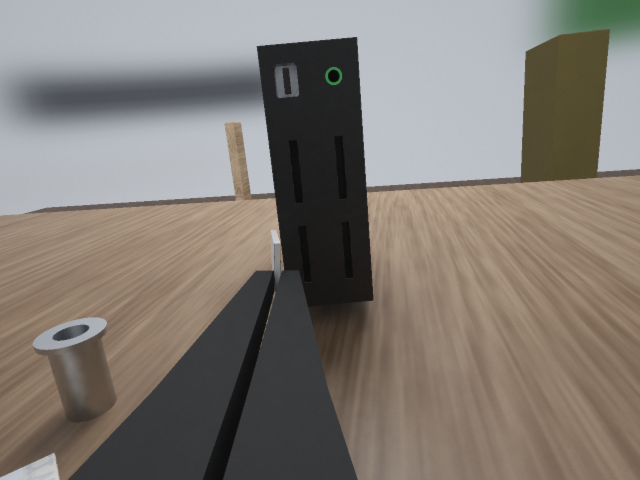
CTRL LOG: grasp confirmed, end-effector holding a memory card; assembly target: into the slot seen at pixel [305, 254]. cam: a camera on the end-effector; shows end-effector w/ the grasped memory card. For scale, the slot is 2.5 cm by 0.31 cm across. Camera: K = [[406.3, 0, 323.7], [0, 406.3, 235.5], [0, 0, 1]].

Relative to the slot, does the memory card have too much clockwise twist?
Yes.

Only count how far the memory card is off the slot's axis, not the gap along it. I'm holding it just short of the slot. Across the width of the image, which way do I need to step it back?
To the right.

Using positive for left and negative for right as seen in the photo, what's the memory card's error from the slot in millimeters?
+12 mm

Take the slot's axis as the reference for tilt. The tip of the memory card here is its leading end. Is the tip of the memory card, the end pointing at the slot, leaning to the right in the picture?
No

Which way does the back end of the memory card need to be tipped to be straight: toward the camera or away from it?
The back end needs to be tipped away from the camera.
